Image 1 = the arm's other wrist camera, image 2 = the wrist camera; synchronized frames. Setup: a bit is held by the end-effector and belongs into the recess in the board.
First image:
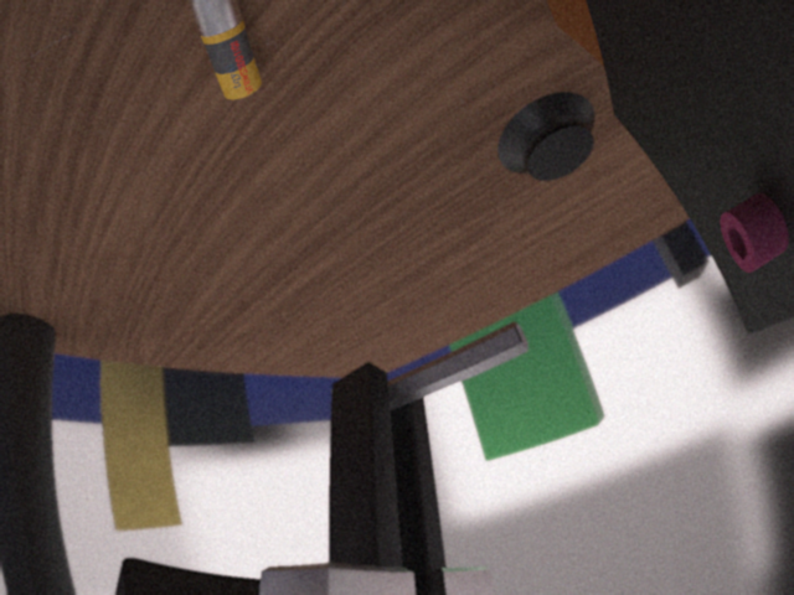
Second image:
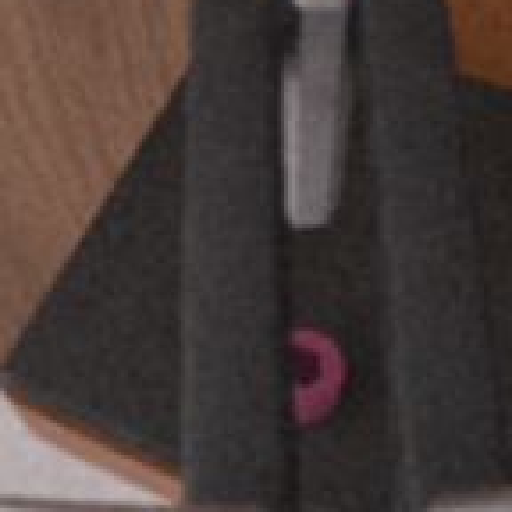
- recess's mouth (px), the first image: [737, 242]
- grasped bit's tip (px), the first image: [522, 335]
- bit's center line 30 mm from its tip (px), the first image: [393, 393]
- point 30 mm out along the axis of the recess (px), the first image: [597, 318]
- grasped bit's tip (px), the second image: [308, 203]
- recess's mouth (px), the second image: [301, 366]
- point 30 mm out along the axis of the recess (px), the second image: [301, 282]
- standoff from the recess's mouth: 44 mm
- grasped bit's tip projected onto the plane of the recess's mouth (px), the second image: [306, 346]
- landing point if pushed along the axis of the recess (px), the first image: [728, 228]

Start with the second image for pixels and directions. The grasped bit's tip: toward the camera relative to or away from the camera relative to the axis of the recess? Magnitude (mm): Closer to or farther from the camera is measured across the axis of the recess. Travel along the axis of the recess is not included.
away, 3 mm

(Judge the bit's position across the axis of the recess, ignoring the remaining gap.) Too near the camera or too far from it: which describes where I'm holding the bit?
Too far from it.

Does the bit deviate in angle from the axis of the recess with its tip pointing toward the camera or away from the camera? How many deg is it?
away, 2.8°
